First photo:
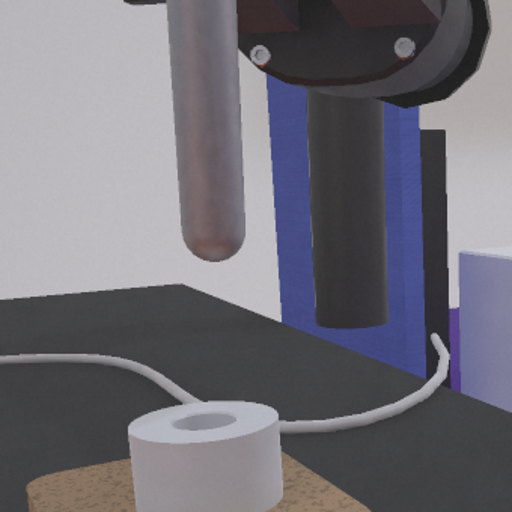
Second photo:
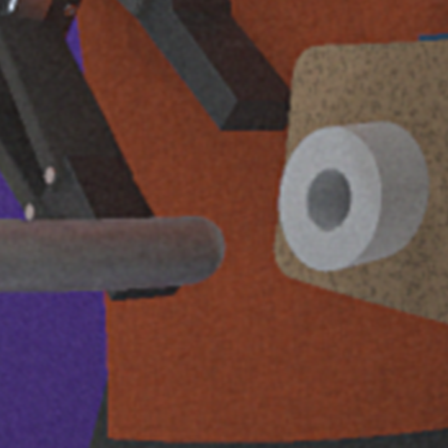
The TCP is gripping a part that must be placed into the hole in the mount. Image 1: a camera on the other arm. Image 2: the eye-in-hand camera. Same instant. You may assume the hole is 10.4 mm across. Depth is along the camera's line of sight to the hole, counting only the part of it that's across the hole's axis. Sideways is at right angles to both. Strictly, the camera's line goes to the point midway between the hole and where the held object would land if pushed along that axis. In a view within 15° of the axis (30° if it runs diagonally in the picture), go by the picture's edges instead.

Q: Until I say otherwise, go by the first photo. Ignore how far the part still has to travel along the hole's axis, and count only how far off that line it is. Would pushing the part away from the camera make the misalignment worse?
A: Yes
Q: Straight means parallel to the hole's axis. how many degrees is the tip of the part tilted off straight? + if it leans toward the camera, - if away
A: -7°
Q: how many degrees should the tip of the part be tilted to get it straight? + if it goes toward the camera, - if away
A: +7°
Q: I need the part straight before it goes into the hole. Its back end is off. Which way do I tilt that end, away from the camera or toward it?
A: Away from the camera.
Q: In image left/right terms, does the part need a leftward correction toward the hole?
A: Yes
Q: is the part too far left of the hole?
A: no
